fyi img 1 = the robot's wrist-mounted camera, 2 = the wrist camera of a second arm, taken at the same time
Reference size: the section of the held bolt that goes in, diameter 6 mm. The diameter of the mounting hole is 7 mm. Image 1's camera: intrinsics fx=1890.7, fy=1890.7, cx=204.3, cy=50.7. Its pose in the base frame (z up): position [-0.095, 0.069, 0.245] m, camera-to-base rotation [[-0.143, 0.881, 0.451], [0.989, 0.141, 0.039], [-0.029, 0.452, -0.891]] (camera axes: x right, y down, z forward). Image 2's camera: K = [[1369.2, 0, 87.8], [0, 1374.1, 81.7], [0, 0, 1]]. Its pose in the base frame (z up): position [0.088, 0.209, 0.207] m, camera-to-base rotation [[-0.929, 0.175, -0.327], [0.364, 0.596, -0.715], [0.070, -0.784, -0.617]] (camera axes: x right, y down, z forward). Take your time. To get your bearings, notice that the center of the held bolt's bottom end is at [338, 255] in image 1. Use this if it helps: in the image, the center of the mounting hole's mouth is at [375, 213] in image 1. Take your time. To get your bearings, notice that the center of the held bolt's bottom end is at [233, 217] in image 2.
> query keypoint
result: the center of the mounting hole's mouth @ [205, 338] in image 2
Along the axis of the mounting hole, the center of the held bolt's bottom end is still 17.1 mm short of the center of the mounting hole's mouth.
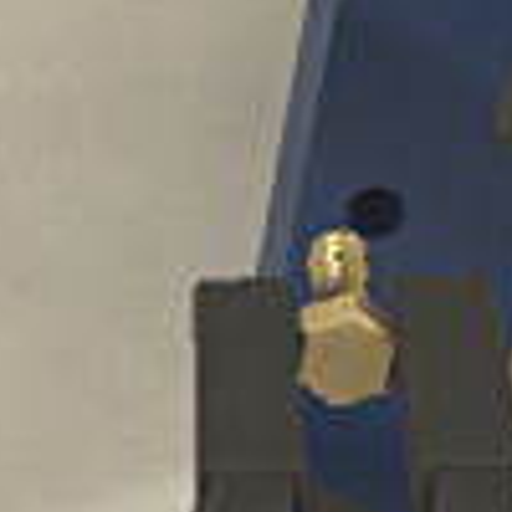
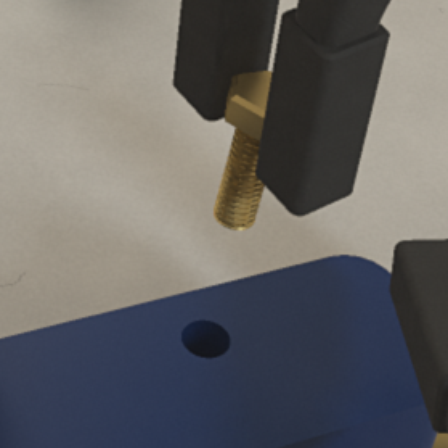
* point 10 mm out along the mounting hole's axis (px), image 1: [380, 261]
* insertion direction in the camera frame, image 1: [0.03, -0.45, 0.89]
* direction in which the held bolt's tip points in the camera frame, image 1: [0.03, -0.37, 0.93]
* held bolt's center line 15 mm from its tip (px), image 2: [257, 130]
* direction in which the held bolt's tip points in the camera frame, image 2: [-0.15, 0.80, 0.58]
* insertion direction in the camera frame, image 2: [-0.07, 0.78, 0.62]
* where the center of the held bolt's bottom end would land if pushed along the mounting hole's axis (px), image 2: [217, 302]
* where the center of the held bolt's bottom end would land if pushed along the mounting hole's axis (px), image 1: [333, 172]
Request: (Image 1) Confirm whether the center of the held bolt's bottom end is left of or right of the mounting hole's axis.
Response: left
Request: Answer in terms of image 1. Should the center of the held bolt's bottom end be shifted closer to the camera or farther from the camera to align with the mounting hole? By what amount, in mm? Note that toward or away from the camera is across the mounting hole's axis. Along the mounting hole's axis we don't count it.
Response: 5.8 mm farther
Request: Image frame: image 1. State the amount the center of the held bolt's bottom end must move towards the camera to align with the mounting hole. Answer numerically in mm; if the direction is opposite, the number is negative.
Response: -5.8
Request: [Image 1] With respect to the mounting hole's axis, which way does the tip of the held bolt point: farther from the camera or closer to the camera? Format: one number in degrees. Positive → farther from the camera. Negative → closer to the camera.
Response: 5
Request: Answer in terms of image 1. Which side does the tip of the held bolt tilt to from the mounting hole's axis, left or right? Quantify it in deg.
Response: 0°
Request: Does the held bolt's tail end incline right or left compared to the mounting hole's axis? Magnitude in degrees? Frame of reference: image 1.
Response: 0°
